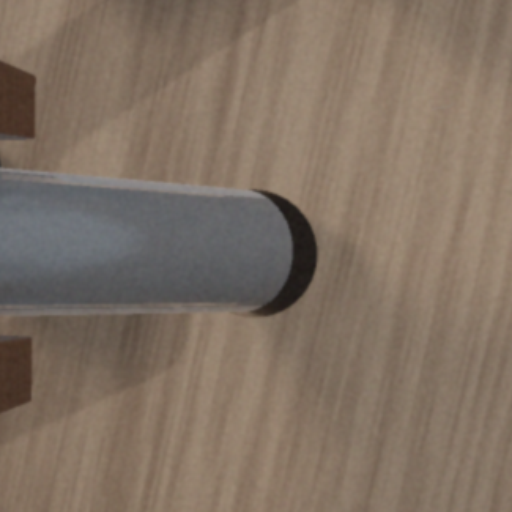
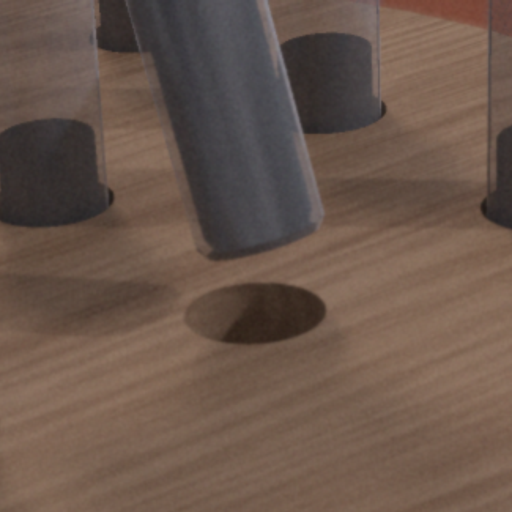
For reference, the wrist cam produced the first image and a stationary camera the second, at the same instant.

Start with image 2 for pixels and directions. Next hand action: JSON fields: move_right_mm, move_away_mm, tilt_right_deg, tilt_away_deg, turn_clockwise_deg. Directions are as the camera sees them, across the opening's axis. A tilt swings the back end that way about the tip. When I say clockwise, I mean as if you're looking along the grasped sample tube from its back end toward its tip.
{"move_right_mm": -1.1, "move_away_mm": 0.5, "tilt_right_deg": 13, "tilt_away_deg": -13, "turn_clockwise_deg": 0}
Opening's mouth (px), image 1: (252, 253)
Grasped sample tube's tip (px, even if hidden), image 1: (243, 250)
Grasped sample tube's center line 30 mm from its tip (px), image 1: (54, 244)
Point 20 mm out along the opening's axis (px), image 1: (198, 254)
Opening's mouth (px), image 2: (254, 312)
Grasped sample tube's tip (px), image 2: (262, 241)
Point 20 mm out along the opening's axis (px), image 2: (246, 120)
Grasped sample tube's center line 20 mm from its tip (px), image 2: (206, 38)
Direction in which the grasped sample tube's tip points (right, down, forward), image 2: [0.29, 0.91, 0.28]
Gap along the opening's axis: 0.008 m
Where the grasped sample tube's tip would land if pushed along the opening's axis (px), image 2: (265, 314)
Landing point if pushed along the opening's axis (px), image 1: (262, 250)
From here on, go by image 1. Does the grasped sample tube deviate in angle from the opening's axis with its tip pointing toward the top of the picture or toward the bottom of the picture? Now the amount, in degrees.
Down, 1°
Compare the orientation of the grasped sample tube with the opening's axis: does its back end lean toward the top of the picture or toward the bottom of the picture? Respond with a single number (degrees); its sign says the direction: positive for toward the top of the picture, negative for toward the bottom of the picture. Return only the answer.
1
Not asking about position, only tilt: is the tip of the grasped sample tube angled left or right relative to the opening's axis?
Right
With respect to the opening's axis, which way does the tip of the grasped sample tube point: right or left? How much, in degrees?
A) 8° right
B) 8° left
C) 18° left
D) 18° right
D
